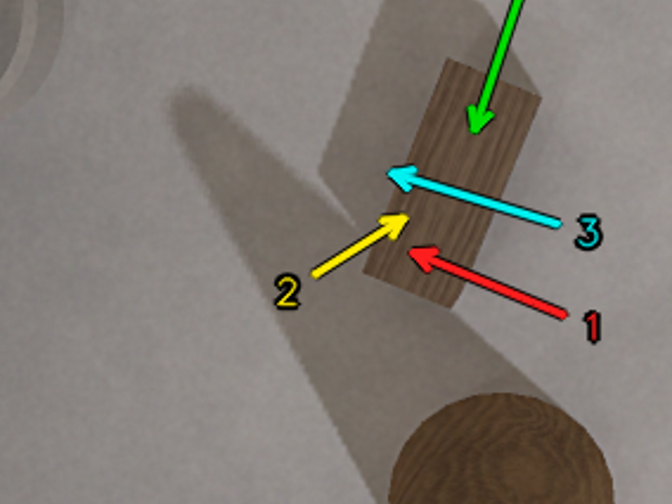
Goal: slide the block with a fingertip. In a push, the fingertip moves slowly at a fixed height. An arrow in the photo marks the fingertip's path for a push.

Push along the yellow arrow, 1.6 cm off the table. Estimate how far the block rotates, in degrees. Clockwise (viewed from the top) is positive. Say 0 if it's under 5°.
-17
